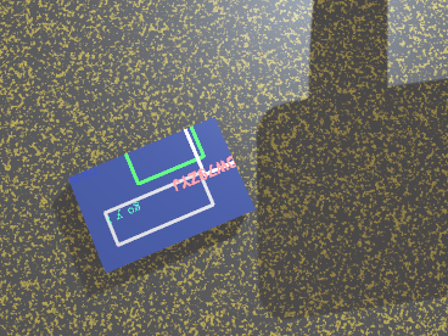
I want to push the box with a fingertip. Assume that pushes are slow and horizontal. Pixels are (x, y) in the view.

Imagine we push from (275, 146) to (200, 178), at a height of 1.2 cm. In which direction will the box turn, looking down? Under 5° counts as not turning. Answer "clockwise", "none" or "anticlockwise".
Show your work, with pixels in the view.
In the view, it goes mostly left.
The center of mass is at (160, 194).
The push's line passes through the center of mass.
Pushing left, through the center of mass, slides it with almost no turn.
Answer: none
